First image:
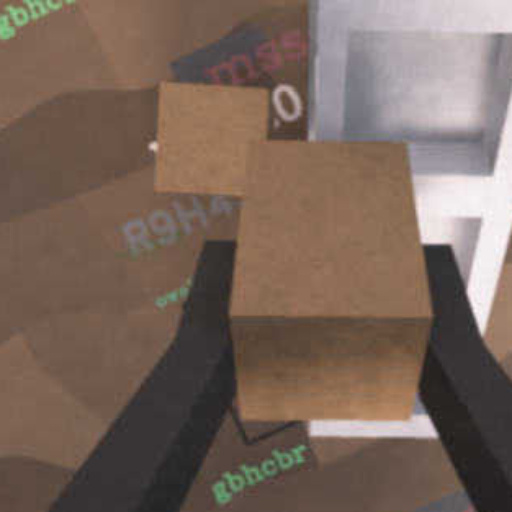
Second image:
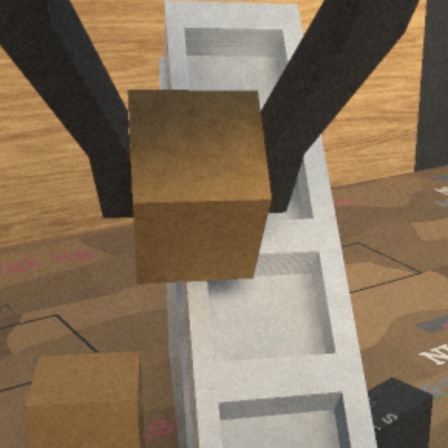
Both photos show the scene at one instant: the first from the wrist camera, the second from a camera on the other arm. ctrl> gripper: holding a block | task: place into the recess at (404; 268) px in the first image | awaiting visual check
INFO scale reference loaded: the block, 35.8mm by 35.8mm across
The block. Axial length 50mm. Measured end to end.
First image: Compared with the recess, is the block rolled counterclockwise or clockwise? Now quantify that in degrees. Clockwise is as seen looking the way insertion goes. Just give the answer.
0 deg
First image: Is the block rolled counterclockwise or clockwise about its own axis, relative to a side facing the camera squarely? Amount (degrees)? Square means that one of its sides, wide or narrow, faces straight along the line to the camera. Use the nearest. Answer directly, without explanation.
2 deg clockwise
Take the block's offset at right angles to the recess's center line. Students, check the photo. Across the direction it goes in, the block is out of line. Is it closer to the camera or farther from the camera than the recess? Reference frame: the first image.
Closer
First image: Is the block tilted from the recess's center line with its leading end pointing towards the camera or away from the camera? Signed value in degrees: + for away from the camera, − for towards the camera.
-4
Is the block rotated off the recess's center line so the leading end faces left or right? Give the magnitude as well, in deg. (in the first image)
0 deg
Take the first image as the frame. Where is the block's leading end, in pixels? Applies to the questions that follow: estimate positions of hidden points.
[325, 199]
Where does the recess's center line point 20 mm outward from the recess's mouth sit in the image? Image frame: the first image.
[411, 323]
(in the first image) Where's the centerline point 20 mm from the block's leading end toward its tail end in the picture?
[326, 259]
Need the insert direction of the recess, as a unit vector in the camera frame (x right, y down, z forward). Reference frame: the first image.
[0.00, -0.65, 0.76]
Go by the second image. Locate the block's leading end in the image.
[192, 230]
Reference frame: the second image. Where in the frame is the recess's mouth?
[269, 303]
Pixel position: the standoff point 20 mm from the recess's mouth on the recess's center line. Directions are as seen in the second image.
[276, 272]
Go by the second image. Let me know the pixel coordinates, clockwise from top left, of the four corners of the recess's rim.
[204, 256], [319, 250], [335, 353], [214, 362]
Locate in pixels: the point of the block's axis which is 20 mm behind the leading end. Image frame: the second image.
[194, 199]
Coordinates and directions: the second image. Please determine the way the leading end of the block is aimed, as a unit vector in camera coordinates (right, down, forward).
[-0.22, 0.44, 0.87]
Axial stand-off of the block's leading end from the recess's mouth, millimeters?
3.3 mm
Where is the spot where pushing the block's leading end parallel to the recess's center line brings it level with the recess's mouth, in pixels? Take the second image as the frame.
[191, 236]
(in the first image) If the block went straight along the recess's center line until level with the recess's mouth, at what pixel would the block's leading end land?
[325, 190]
